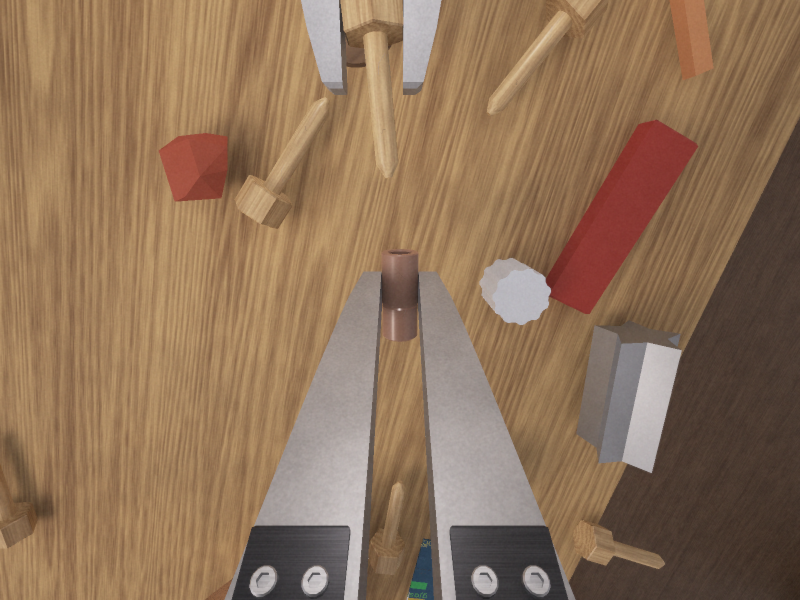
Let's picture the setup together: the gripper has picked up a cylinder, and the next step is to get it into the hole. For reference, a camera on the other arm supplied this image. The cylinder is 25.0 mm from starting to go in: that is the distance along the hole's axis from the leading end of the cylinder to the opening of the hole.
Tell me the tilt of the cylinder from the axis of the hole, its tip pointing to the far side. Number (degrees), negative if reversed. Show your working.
Tip at (388, 177)
50 mm back along its center line: (372, 10)
If it were straight, that would be at (387, 3)
The difference has a component of 6.1 px to the far side
At about 1.39 px/mm, that's 6.1 / 1.39 = 4.4 mm
Its back end leans asin(4.4 / 50) = 5° that way, so its tip points to the near side
=> -5

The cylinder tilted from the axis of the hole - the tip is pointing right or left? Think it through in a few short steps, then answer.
Tip at (388, 177)
50 mm back along its center line: (372, 10)
If it were straight, that would be at (387, 3)
The difference has a component of 15.3 px left
At about 3.27 px/mm, that's 15.3 / 3.27 = 4.7 mm
Its back end leans asin(4.7 / 50) = 5° that way, so its tip points right
=> Right

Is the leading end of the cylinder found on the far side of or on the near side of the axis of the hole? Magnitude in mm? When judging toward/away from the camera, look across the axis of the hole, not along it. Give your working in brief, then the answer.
Tip at (388, 177), hole at (400, 251)
Gap along the axis ≈ 25.0 mm
Pushed straight in, it lands at (389, 250)
Its miss has a component of 1.0 px to the far side
Scale that way ≈ 0.51 px/mm
Offset = 1.0 / 0.51 = 2.0 mm
=> Far side, 2.0 mm

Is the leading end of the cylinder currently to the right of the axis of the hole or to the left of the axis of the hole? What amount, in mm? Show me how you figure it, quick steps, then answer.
Tip at (388, 177), hole at (400, 251)
Gap along the axis ≈ 25.0 mm
Pushed straight in, it lands at (389, 250)
Its miss has a component of 10.6 px left
Scale that way ≈ 2.8 px/mm
Offset = 10.6 / 2.8 = 3.8 mm
=> Left, 3.8 mm

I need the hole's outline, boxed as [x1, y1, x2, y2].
[389, 249, 410, 253]

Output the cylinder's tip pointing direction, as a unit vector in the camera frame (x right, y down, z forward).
[0.09, 0.97, 0.22]
